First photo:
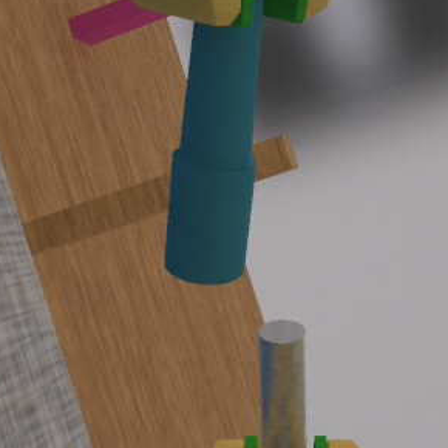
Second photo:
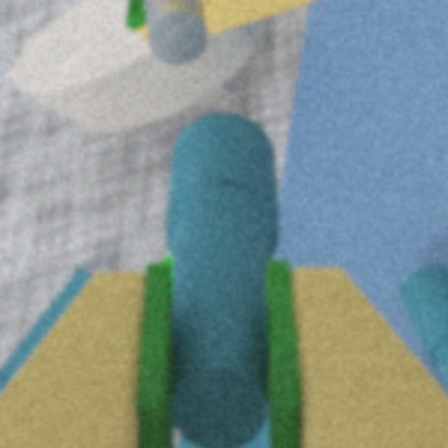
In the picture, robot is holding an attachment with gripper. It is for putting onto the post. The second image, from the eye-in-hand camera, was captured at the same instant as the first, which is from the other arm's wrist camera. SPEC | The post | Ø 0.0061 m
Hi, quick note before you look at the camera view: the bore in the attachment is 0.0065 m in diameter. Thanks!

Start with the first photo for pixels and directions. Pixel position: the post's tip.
(282, 331)
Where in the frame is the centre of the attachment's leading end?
(204, 267)
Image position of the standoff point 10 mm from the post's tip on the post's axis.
(280, 261)
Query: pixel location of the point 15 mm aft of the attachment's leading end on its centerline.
(214, 158)
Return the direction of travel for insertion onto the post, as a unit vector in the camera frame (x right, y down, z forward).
[0.01, 0.93, 0.37]
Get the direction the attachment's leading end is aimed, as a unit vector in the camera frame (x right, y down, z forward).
[-0.13, 0.92, 0.36]
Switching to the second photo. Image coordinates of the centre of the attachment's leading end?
(223, 159)
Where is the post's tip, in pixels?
(178, 38)
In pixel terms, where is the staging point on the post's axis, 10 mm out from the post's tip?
(184, 85)
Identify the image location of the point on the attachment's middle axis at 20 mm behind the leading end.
(221, 259)
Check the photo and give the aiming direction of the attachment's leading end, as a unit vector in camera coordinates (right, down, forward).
[0.00, -0.23, 0.97]
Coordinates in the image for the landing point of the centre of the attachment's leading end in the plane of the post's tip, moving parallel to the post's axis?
(217, 119)
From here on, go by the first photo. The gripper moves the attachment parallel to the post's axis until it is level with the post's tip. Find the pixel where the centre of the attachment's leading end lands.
(207, 320)
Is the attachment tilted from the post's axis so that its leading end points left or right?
left
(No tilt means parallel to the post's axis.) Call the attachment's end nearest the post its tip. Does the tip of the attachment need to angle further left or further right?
Further right
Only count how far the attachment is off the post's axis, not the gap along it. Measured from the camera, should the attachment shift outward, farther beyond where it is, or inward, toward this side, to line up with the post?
Inward
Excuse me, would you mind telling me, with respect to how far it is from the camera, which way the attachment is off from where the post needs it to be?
Too far from the camera
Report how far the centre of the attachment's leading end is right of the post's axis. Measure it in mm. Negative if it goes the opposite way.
-9.8
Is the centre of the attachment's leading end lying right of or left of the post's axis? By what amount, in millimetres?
9.8 mm left
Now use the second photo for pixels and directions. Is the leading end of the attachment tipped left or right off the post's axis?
right
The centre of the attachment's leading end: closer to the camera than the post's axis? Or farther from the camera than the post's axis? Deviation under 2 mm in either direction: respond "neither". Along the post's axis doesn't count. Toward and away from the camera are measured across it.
farther
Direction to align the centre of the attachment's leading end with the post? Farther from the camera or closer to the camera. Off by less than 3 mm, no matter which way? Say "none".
closer
